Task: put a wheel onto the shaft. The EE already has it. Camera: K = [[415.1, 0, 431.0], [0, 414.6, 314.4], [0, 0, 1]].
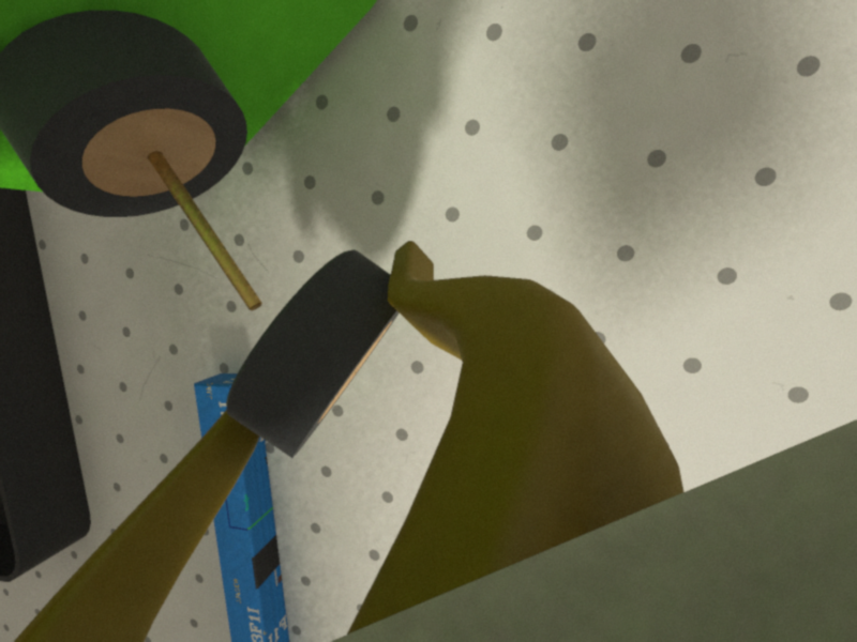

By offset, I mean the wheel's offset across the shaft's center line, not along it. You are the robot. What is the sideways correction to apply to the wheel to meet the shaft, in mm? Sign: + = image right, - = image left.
-4.5 mm
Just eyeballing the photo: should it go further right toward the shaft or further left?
It should go further left.
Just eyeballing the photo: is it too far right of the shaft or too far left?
It's too far right.
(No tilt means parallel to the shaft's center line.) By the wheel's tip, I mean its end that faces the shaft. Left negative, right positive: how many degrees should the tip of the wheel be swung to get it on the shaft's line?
20°
